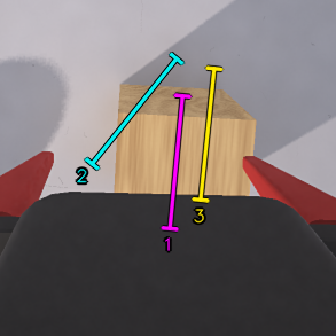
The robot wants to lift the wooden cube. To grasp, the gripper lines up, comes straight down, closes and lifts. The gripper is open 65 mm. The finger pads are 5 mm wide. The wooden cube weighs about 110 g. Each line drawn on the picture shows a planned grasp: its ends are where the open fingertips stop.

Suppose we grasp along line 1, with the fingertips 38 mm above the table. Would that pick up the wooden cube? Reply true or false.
true
